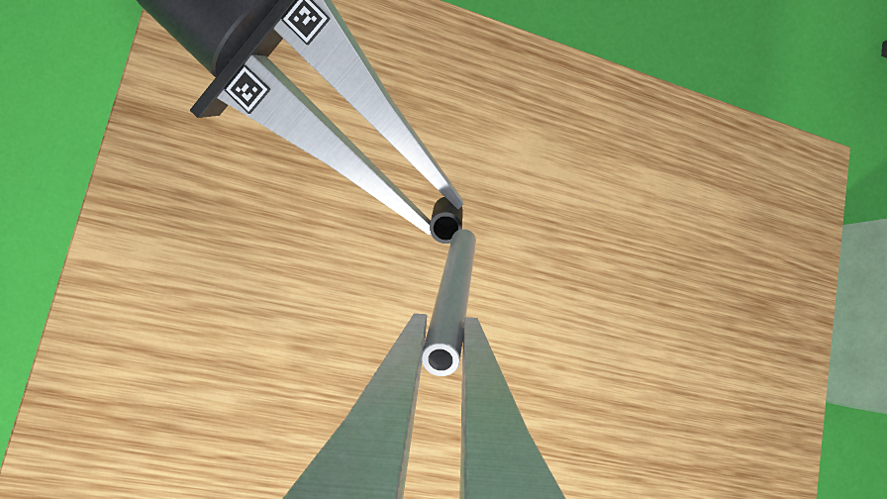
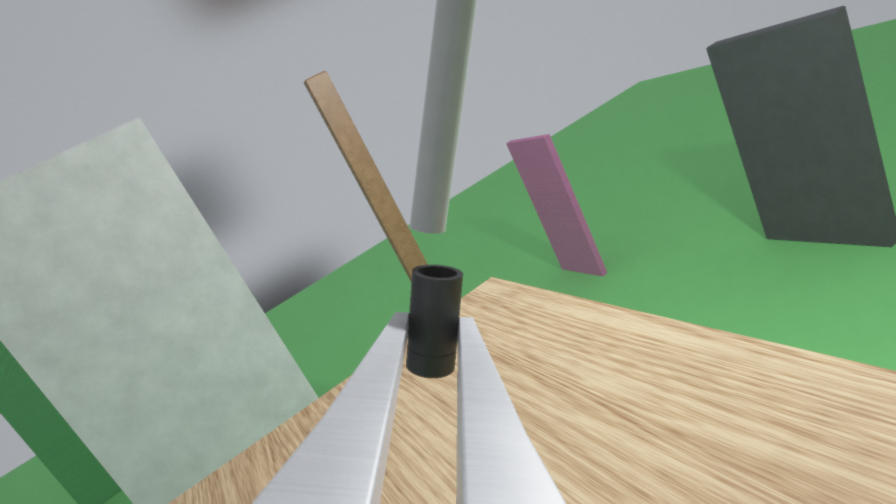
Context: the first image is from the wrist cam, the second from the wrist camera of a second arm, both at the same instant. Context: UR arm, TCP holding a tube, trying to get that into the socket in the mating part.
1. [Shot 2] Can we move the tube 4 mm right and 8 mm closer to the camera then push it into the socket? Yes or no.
No. Swing the tube's tail end 3° left, pivoting on its leading end. Then make that move, and guide it straight in.
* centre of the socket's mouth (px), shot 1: (445, 228)
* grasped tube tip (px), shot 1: (463, 240)
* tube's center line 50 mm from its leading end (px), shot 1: (455, 282)
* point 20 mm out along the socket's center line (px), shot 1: (444, 240)
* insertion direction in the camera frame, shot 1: [0.04, -0.33, 0.94]
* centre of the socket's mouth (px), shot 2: (437, 271)
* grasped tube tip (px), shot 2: (427, 228)
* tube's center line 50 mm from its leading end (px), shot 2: (447, 68)
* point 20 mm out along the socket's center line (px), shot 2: (442, 209)
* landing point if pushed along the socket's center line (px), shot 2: (424, 263)
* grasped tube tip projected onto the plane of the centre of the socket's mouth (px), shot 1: (464, 233)
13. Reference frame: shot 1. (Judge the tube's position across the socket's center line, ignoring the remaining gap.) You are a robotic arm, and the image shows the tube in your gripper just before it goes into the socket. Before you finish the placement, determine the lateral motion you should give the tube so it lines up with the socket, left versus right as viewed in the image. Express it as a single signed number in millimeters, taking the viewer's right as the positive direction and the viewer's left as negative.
-9 mm
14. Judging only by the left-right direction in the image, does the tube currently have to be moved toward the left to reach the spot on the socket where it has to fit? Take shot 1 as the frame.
Yes
